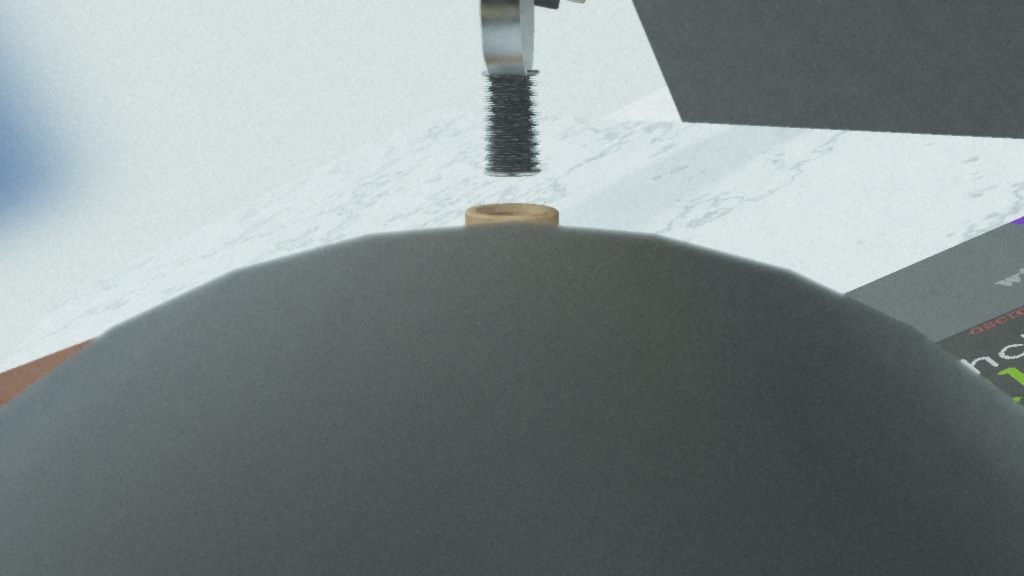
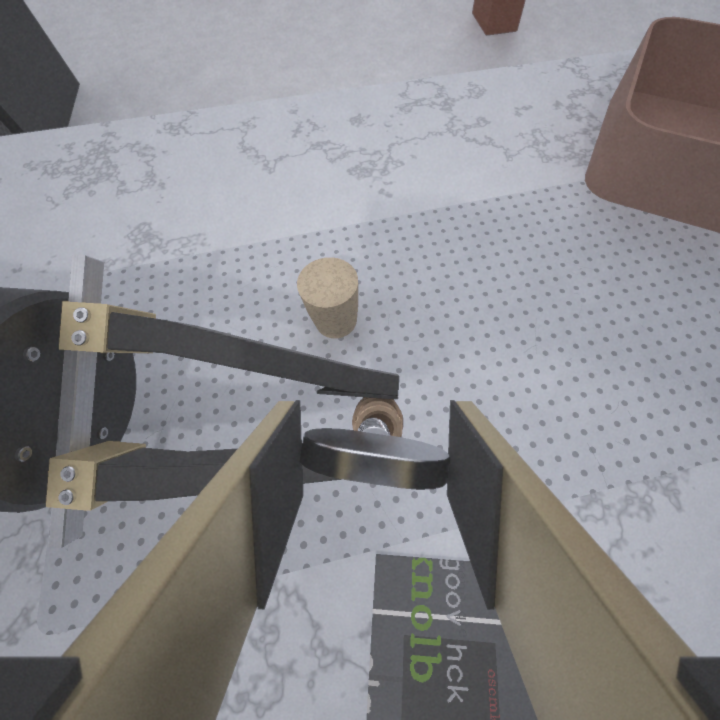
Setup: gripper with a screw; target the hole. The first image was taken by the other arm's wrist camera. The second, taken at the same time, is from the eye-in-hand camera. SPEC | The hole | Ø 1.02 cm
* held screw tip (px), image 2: [372, 433]
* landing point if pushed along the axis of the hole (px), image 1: [512, 211]
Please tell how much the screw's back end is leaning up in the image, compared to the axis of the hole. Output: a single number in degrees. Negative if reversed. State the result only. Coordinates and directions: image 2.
1.1
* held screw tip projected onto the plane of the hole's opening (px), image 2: [372, 429]
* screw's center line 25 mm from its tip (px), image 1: [509, 19]
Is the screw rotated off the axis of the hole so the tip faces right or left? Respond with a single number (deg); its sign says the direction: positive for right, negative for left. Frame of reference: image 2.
-0.8
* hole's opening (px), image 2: [378, 429]
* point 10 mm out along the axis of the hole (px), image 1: [511, 150]
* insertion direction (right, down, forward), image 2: [0.00, 0.02, 1.00]
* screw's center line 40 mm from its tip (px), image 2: [376, 468]
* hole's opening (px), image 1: [511, 209]
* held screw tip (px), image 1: [512, 174]
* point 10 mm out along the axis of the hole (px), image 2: [379, 435]
